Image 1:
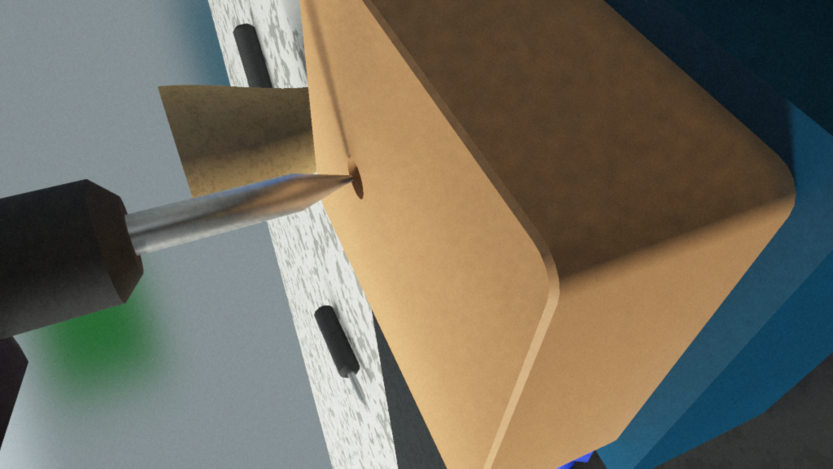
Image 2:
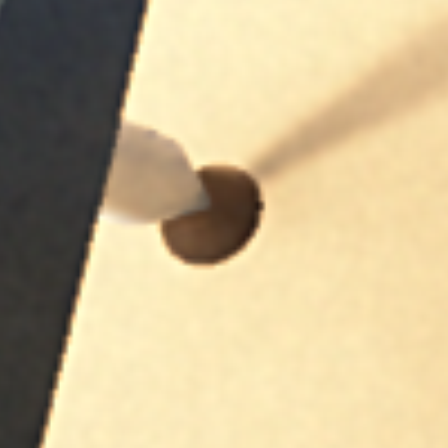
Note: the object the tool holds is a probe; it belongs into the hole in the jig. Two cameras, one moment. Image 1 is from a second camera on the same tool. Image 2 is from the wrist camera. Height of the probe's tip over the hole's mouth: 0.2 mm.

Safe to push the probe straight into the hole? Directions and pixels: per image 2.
Yes. It's lined up and straight, so slide it straight in.
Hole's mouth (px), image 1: (355, 177)
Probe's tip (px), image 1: (352, 178)
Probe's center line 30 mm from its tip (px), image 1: (7, 267)
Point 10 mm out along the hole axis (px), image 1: (252, 206)
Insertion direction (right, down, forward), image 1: [0.91, -0.29, 0.30]
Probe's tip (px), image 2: (203, 202)
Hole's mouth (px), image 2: (211, 214)
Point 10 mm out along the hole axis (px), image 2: (90, 170)
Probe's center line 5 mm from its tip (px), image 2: (149, 181)
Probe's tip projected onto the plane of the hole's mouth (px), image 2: (205, 203)
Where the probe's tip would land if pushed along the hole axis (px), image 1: (353, 177)
